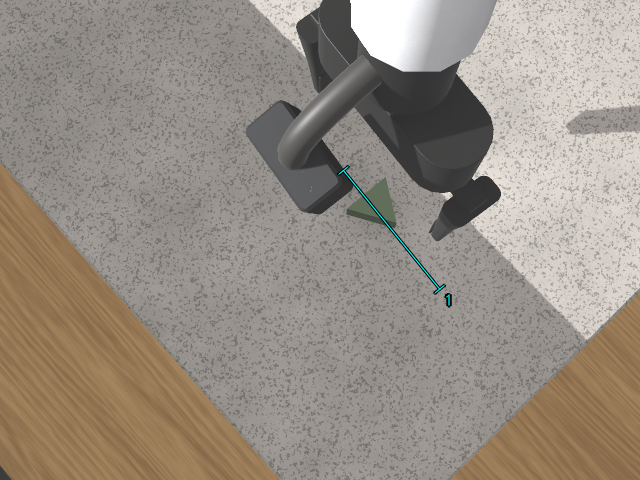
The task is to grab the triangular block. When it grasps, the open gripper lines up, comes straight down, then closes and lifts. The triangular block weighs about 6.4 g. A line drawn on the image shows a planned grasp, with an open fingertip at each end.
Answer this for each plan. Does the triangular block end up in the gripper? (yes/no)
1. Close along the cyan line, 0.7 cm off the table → yes
